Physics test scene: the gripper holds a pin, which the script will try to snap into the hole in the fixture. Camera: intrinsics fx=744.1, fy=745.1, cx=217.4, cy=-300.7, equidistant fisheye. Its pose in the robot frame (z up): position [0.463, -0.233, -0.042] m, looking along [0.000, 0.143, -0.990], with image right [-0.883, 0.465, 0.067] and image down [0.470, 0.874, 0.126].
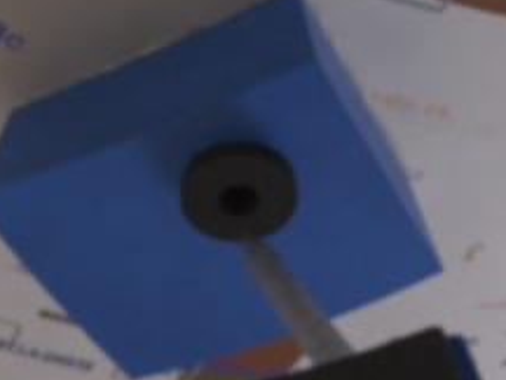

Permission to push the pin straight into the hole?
No. Tilt the pin's tail end 17° to the left and 9° away from the viewer, pivoting on its tip. Then slide it straight in.

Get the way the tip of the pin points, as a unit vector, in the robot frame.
[0.32, 0.16, -0.93]

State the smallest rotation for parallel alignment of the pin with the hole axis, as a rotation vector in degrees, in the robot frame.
[-1, 19, 3]

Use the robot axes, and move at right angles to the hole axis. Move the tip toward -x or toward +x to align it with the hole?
+x
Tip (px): (243,233)
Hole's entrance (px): (239,201)
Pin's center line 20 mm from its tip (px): (285,292)
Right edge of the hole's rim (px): (260,200)
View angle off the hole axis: 38°
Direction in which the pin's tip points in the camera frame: [-0.27, 0.17, 0.95]
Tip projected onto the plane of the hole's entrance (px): (242,198)
